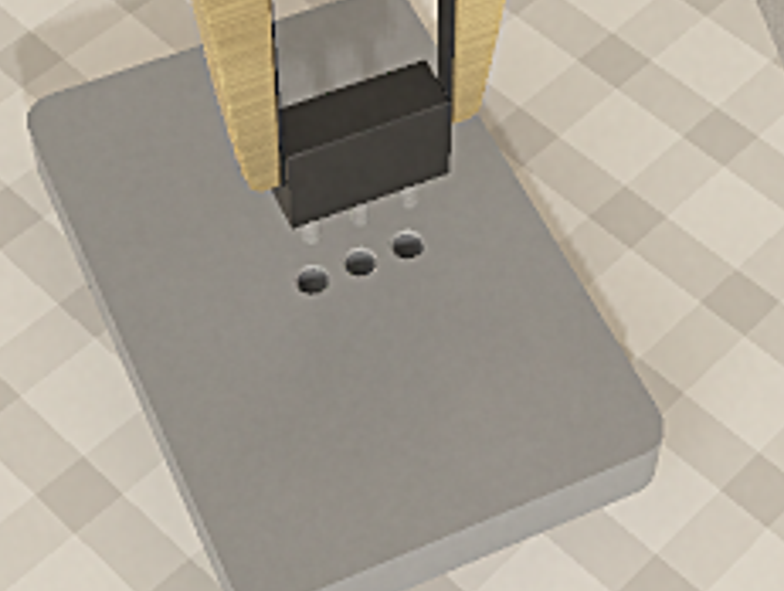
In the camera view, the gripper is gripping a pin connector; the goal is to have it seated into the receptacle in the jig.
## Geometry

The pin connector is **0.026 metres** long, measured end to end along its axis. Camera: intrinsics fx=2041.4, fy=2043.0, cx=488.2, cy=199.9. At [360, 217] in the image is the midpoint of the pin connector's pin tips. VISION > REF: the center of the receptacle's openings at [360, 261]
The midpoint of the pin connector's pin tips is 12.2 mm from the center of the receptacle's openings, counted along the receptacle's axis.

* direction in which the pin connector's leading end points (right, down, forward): [-0.04, 0.60, 0.80]
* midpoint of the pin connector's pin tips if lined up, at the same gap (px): [358, 215]

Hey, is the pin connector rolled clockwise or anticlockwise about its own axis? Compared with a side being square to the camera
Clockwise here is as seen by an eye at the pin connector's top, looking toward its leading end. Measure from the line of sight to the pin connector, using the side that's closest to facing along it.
anticlockwise

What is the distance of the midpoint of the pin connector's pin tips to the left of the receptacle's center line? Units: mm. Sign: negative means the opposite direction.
-0.2

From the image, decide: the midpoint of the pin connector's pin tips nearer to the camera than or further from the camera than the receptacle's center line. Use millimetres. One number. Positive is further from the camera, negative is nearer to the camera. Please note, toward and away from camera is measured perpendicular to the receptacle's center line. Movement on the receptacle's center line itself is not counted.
-0.5

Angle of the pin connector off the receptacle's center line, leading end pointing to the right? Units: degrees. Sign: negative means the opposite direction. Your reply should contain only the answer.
0
